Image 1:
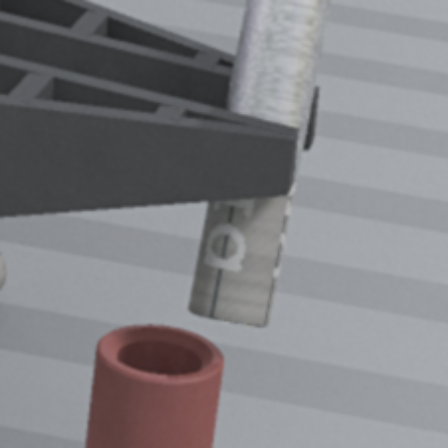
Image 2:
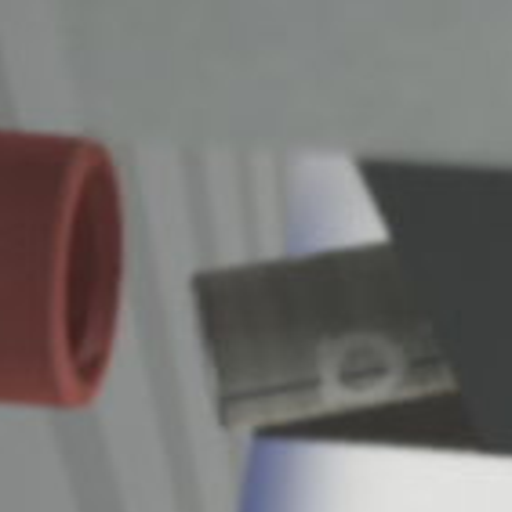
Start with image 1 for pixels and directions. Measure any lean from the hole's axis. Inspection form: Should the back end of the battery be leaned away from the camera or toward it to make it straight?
The back end should be leaned 20° toward the camera.
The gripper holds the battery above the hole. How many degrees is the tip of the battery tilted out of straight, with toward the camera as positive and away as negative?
+20°
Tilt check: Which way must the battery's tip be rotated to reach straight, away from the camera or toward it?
The tip must be rotated 20° away from the camera.
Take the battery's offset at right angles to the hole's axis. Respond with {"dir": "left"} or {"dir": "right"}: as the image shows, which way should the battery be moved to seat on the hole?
{"dir": "left"}
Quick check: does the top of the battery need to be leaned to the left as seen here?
Yes.
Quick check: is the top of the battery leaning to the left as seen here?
No.
